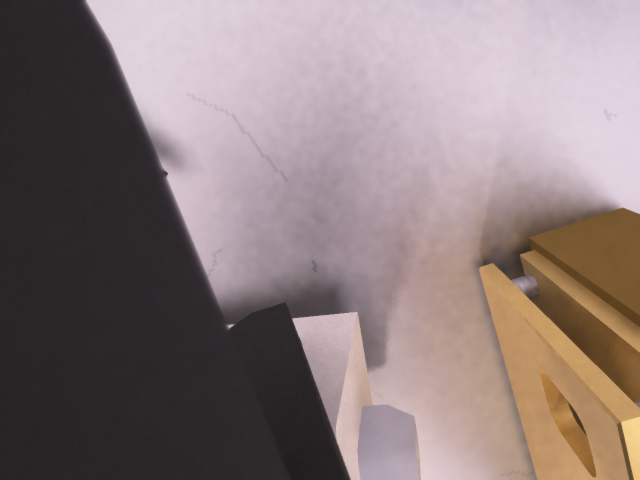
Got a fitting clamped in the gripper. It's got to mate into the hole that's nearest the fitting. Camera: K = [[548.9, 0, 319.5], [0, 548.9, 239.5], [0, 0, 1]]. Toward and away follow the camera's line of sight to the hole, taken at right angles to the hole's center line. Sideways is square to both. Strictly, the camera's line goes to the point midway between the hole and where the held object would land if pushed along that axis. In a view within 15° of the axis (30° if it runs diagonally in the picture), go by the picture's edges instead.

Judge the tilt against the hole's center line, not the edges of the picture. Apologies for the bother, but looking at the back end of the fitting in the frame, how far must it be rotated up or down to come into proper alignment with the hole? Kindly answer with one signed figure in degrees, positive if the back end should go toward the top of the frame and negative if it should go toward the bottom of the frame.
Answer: -12.2°

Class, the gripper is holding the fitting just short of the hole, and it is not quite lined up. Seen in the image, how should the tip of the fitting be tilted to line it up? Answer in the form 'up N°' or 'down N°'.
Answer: up 12.2°

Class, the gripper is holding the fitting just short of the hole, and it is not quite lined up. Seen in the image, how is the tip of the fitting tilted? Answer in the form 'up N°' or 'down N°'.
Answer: down 12.2°

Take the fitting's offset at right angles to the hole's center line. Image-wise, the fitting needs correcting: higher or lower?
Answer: Lower

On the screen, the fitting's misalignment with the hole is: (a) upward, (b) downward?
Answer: (a) upward

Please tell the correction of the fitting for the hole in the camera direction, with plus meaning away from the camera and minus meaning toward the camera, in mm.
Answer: -6.8 mm

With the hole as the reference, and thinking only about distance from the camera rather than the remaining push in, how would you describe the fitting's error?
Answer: Further from the camera than the target

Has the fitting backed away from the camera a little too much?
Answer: Yes
